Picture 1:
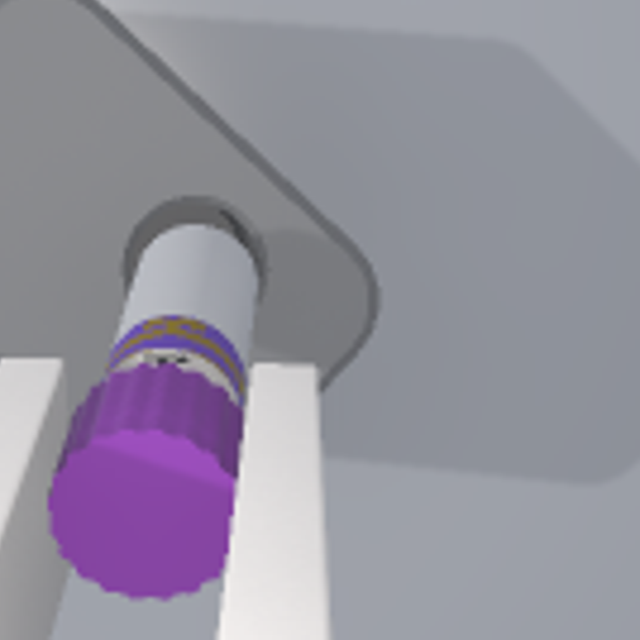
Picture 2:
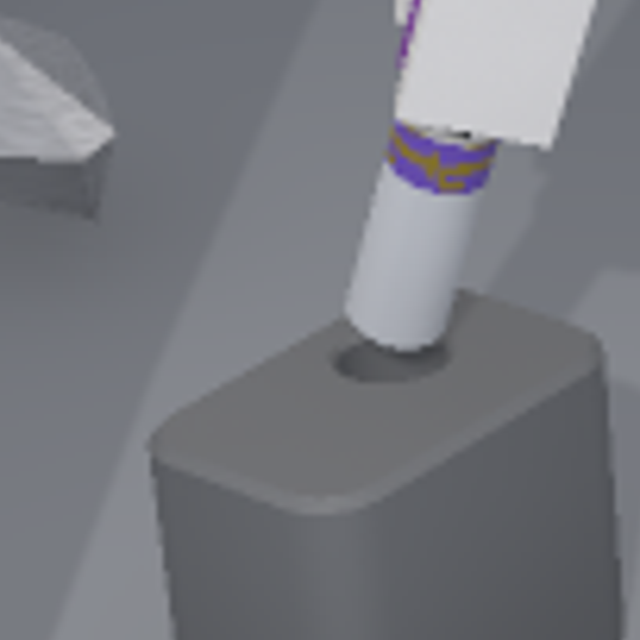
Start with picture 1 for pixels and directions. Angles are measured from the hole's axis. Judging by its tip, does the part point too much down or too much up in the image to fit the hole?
up
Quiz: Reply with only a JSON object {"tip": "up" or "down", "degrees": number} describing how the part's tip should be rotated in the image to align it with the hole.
{"tip": "down", "degrees": 17.4}
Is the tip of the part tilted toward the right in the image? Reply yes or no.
yes
